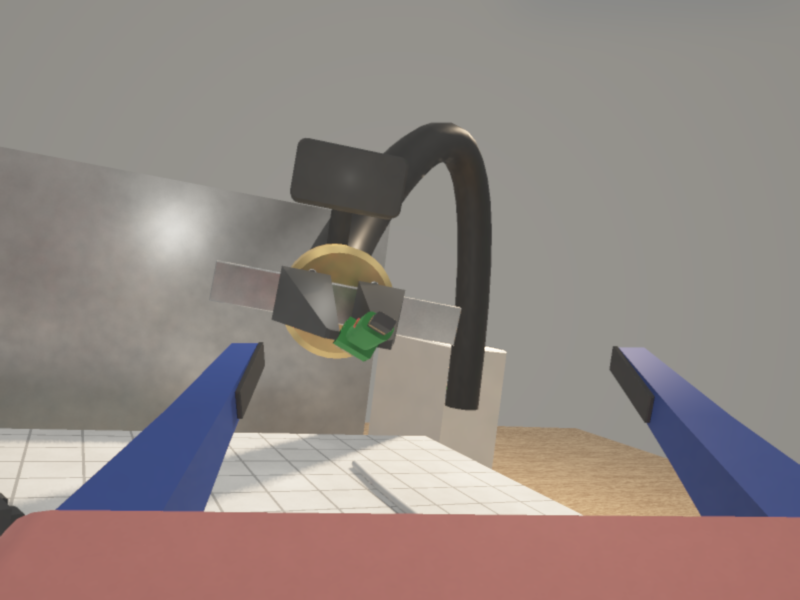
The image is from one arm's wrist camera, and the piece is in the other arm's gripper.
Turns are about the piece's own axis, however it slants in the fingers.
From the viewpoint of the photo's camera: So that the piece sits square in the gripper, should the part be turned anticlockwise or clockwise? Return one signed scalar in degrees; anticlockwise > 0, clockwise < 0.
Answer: +21

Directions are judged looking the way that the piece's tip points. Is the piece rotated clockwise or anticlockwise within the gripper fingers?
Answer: Anticlockwise

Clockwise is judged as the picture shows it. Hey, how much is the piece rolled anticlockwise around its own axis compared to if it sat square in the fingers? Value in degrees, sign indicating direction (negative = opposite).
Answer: -21
